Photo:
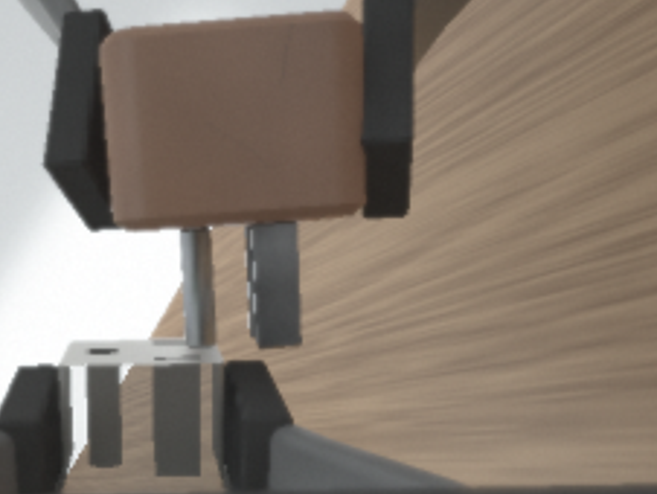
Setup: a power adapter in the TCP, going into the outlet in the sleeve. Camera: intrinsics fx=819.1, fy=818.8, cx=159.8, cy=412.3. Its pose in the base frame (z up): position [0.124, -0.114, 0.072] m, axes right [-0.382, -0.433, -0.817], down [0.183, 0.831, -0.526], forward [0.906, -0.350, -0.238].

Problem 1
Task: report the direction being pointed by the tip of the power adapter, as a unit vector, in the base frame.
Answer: [0.34, 0.71, -0.62]
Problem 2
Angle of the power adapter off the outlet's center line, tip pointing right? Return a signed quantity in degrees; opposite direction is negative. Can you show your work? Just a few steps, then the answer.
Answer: Tip at (240, 344)
30 mm back along its center line: (230, 137)
If it were straight, that would be at (243, 136)
The difference has a component of 12.6 px left
At about 7.01 px/mm, that's 12.6 / 7.01 = 1.8 mm
Its tail end leans asin(1.8 / 30) = 3° that way, so its tip points right
Answer: 3
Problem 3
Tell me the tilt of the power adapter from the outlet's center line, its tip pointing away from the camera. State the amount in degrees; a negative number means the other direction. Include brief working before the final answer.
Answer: If it were straight, the power adapter would be seen about 80° from end-on
It's seen about 83° from end-on
Its tail end leans 83 - 80 = 3° away from the camera, so its tip points toward the camera
Answer: -3
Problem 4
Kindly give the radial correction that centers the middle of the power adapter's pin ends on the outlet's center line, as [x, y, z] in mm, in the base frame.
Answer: [5.5, 6.8, 12.2]
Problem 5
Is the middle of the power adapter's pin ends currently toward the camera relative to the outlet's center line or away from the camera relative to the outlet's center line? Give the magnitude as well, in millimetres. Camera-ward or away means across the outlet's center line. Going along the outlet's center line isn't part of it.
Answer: Unclear from this view: probably between 5.0 mm toward and 5.0 mm away. A closer look or another angle would help.
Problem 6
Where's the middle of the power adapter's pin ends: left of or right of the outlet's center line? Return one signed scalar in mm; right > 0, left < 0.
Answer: 15.0
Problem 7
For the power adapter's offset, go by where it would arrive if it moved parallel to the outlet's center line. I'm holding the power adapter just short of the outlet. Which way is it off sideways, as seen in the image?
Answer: Right.
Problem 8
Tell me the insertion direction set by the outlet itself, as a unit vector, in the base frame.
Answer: [0.40, 0.71, -0.58]
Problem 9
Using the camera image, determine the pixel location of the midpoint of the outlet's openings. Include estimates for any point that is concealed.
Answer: (141, 350)
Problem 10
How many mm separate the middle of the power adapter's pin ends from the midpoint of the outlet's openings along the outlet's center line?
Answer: 0.6 mm
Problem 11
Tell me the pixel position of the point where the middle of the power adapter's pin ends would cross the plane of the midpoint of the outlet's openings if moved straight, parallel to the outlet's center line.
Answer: (240, 349)
